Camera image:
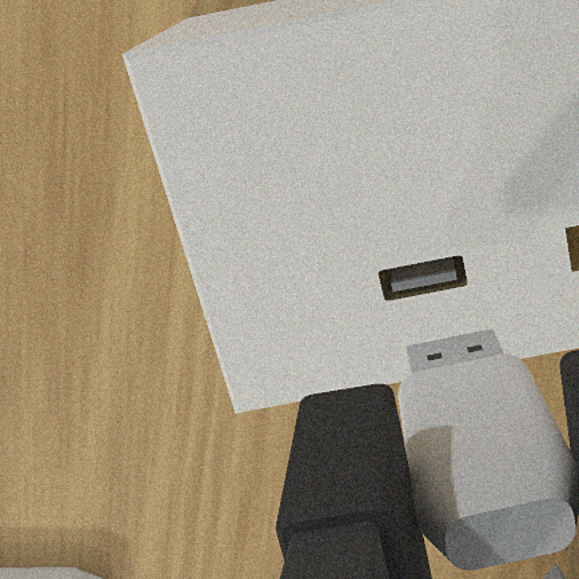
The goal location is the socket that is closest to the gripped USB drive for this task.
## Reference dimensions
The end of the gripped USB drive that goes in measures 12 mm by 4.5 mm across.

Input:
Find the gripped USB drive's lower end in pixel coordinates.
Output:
[452, 351]
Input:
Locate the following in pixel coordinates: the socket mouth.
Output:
[423, 278]
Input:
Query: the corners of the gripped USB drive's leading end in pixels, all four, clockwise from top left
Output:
[405, 345], [492, 327], [497, 358], [411, 375]
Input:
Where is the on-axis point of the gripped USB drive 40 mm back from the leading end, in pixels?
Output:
[505, 519]
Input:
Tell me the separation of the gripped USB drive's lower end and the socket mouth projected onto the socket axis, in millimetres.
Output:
12 mm
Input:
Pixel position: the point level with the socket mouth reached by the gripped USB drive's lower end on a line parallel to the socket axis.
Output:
[447, 313]
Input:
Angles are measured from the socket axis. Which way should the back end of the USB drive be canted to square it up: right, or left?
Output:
It should be canted left.
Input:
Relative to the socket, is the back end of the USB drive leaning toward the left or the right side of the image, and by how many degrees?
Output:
Toward the right side, 4 degrees
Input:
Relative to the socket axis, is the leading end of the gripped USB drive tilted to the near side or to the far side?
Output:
Far side
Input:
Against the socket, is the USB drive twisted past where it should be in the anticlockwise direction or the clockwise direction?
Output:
clockwise
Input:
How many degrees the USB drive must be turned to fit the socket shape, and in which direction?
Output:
2° counterclockwise
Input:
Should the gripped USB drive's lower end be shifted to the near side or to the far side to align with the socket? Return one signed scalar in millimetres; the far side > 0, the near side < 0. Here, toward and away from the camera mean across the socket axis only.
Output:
-6
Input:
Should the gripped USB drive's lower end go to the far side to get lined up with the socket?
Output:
No
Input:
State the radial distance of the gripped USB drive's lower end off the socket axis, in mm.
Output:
7 mm
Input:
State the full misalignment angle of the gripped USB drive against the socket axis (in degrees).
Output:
7°
